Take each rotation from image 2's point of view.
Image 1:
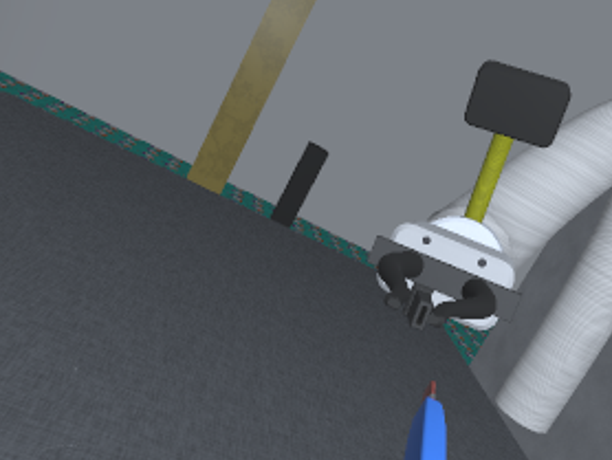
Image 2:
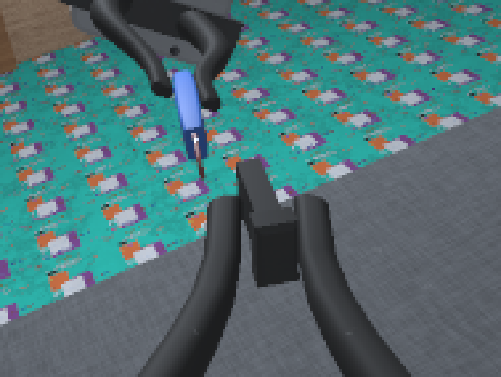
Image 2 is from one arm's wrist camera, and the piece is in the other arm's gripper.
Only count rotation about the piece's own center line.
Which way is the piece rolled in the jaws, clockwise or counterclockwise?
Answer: Counterclockwise

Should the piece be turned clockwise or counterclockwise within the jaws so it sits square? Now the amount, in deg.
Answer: Clockwise, 30°
